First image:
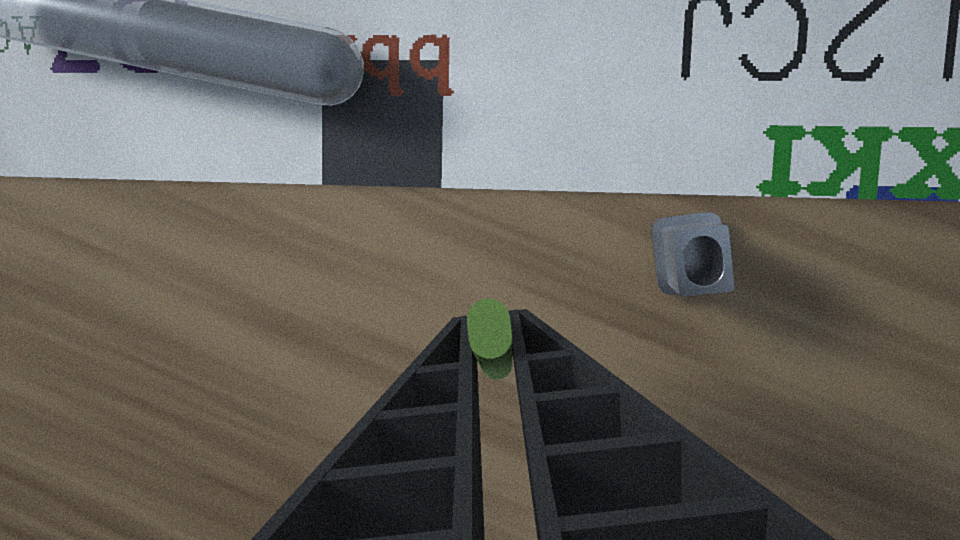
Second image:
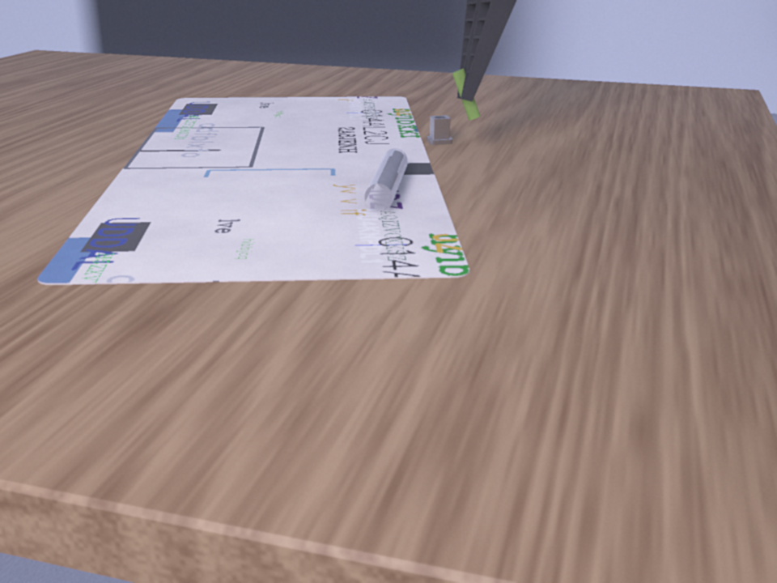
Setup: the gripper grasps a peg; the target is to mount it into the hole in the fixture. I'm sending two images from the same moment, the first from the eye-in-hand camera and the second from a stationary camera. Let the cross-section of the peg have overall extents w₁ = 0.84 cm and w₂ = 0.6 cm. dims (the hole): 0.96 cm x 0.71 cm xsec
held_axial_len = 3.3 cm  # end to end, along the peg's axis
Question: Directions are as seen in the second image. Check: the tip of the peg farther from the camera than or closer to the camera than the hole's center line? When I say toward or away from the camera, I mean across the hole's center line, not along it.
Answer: Closer
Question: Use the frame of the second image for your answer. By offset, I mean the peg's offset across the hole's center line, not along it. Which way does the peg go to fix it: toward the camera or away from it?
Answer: Away from the camera, 35.1 mm.
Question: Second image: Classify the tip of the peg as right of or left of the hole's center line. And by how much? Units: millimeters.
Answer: Right, 23.9 mm
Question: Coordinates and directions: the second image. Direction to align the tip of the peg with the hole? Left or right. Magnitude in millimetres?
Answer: Left, 23.9 mm
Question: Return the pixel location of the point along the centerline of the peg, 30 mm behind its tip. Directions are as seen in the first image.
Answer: [490, 331]
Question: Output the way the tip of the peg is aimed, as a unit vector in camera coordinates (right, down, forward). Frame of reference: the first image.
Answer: [0.04, 0.26, 0.97]
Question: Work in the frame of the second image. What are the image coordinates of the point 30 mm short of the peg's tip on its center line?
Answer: [459, 75]
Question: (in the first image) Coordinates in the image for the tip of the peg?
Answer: [496, 357]
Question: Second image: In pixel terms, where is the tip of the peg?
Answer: [474, 118]
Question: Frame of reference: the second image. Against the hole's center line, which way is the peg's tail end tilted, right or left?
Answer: Left
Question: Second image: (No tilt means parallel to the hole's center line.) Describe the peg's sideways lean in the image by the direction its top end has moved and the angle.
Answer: Left, 22°
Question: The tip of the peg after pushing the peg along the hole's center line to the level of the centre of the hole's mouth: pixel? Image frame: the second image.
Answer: [474, 129]
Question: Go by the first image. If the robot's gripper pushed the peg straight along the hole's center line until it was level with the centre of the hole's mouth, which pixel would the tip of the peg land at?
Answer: [500, 347]
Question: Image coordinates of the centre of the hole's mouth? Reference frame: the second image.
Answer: [440, 117]
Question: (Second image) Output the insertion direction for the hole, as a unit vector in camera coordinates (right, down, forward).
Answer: [0.00, 0.91, 0.40]
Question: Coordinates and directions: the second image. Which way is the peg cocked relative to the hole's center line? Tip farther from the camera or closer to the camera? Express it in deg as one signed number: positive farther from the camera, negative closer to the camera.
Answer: -2
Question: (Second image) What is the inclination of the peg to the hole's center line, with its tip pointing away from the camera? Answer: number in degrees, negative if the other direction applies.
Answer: -2
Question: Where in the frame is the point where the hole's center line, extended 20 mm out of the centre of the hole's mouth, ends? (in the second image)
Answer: [441, 89]
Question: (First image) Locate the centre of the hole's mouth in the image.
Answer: [703, 261]
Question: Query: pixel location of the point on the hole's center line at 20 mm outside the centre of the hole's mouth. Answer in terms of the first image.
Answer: [728, 273]
